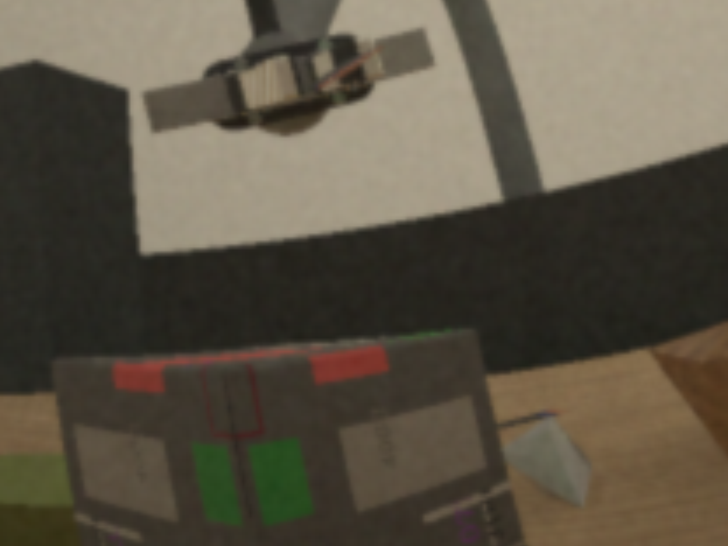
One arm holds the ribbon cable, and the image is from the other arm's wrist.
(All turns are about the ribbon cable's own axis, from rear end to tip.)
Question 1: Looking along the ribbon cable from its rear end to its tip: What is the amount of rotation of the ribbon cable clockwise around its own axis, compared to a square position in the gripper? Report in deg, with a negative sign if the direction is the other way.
19
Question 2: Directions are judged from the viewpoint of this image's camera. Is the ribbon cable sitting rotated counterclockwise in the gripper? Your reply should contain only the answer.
yes
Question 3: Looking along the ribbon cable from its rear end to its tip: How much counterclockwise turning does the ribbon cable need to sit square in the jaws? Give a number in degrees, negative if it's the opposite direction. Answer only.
19
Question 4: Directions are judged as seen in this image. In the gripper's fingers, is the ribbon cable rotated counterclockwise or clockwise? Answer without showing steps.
counterclockwise
